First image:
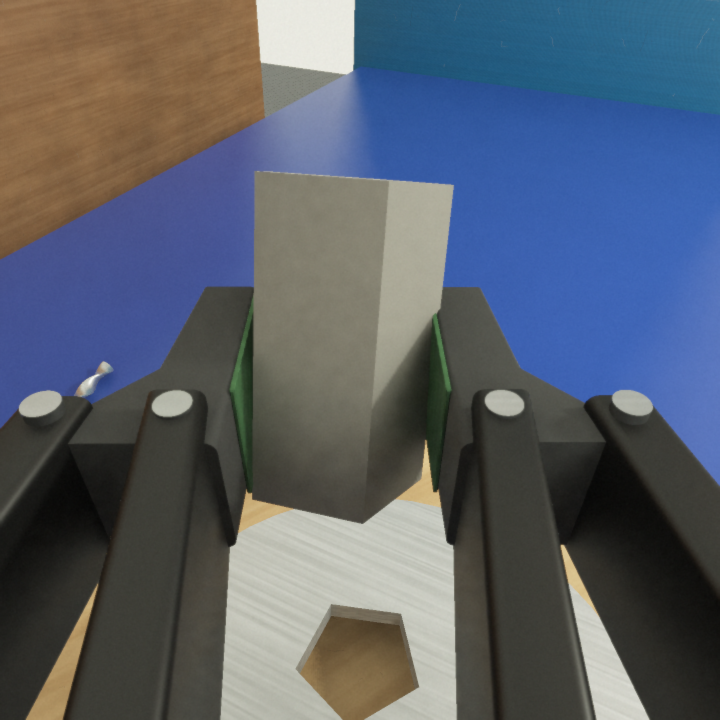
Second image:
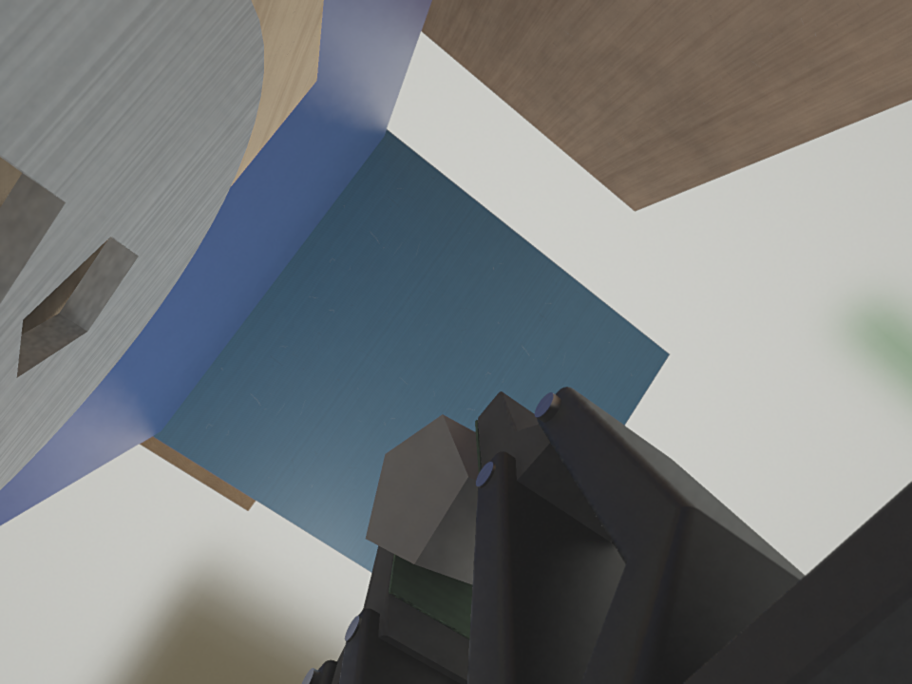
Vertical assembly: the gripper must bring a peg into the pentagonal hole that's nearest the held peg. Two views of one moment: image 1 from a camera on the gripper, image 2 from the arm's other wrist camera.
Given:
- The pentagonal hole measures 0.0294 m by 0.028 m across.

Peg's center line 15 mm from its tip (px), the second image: [469, 512]
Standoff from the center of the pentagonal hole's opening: 67 mm
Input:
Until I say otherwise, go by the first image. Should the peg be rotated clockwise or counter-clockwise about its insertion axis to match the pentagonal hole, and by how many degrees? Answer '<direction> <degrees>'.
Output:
clockwise 26
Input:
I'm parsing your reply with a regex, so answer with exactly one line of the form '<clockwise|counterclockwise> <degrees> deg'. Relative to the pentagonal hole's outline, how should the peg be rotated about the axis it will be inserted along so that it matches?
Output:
clockwise 26 deg
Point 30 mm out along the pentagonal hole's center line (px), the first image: [363, 591]
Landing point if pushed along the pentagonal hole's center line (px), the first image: [333, 657]
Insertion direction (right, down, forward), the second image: [-0.79, -0.58, -0.19]
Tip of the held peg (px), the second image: [413, 487]
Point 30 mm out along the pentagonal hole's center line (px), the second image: [229, 402]
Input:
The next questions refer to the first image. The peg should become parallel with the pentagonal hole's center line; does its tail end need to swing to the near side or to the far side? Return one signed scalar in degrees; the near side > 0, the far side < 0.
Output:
+21
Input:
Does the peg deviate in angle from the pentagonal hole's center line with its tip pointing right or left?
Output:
Left
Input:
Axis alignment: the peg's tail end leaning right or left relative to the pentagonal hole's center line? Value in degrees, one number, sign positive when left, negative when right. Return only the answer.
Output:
-2
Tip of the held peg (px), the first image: [332, 475]
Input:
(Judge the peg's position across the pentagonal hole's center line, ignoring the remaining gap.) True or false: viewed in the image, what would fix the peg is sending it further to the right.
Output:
True
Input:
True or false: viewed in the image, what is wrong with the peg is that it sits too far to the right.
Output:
False
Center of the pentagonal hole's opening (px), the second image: [78, 303]
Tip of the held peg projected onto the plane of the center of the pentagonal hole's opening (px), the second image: [95, 275]
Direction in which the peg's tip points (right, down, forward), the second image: [-0.72, -0.46, -0.53]
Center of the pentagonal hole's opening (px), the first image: [359, 657]
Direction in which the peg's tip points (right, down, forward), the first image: [-0.07, 0.95, 0.32]
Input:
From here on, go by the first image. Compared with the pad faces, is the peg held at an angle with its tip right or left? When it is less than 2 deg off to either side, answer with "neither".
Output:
Left
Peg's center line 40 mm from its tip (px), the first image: [346, 232]
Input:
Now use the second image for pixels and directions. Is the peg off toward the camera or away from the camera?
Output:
toward the camera
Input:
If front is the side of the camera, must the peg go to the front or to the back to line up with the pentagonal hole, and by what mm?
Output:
To the back, 3 mm.
